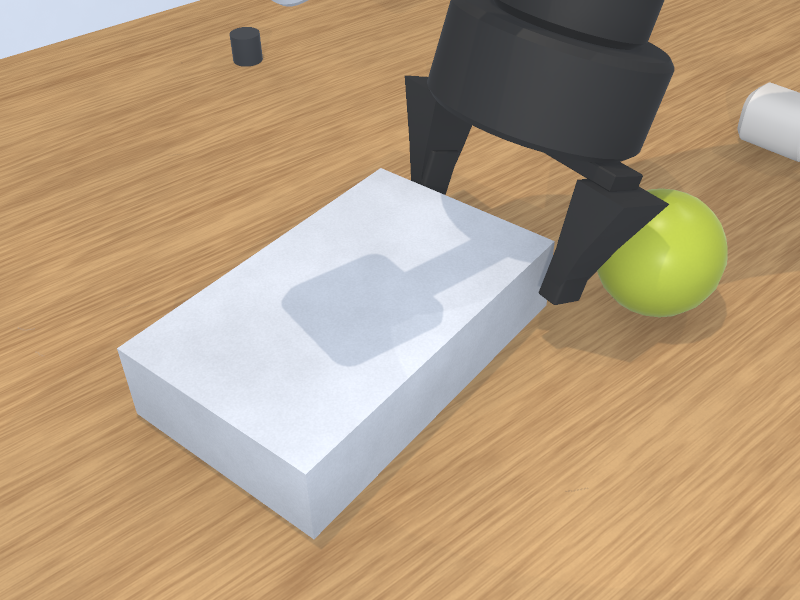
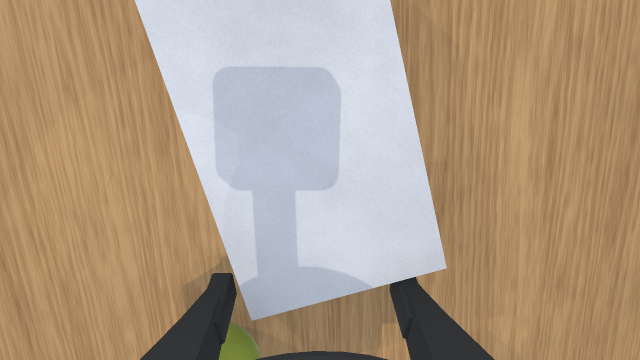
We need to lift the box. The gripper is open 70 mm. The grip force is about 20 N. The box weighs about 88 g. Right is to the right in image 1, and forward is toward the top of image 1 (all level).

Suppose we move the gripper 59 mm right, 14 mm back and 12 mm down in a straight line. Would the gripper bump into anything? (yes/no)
yes
